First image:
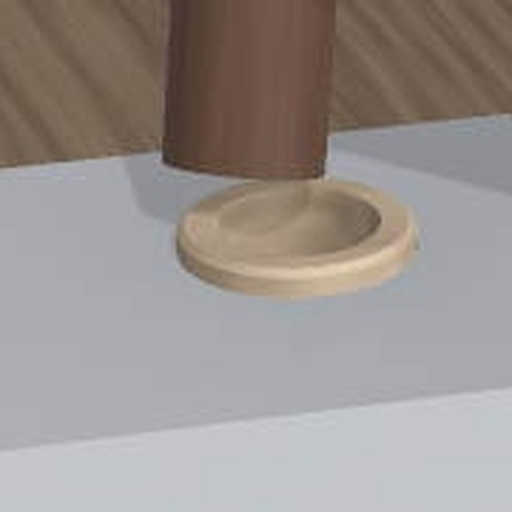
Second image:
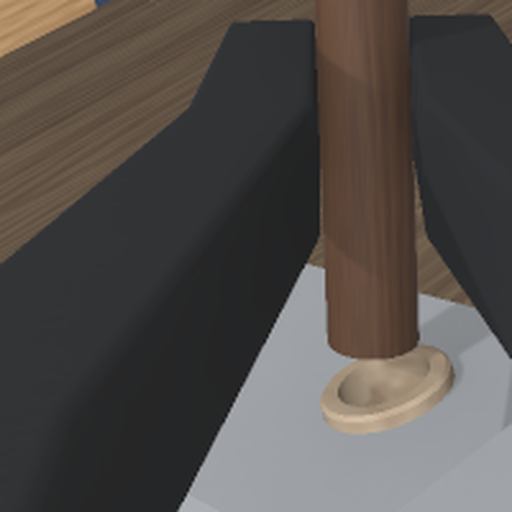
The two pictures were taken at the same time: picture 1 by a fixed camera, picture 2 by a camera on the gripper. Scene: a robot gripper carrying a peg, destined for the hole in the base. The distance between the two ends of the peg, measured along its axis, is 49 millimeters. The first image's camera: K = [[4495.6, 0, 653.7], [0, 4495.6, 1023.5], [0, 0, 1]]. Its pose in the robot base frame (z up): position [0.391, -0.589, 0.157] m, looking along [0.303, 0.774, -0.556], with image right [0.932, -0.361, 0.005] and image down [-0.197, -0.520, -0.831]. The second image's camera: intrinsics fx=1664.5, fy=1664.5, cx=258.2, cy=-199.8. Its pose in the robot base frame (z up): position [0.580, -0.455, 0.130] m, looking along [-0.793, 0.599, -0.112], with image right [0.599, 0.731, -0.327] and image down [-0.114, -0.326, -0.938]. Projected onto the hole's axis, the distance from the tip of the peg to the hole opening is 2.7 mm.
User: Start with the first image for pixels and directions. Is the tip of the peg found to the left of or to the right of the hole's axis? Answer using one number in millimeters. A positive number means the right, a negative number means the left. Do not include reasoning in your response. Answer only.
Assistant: -2.7

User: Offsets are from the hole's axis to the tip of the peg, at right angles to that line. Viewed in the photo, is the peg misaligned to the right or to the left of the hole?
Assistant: Left

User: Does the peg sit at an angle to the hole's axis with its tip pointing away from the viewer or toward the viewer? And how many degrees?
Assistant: toward, 15°

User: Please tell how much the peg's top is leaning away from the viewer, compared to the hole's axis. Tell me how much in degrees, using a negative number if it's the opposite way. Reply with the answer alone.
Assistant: 15

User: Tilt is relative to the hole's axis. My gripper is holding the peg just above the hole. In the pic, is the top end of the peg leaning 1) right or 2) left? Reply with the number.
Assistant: 1

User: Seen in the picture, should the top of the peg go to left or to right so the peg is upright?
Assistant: left

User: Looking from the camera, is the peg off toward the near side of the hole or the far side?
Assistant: Far side

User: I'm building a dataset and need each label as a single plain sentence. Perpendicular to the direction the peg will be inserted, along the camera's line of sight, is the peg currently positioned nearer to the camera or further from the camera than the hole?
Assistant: It is positioned further from the camera.
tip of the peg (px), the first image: (243, 167)
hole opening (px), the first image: (296, 221)
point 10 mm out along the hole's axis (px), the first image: (288, 46)
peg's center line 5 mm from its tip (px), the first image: (249, 74)
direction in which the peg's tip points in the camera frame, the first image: [-0.09, 0.95, 0.30]
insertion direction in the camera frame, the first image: [0.00, 0.83, 0.56]
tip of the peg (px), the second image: (373, 339)
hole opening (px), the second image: (383, 378)
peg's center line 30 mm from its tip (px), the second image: (362, 36)
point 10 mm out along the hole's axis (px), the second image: (350, 283)
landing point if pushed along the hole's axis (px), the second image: (382, 364)
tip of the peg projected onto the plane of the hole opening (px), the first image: (245, 213)
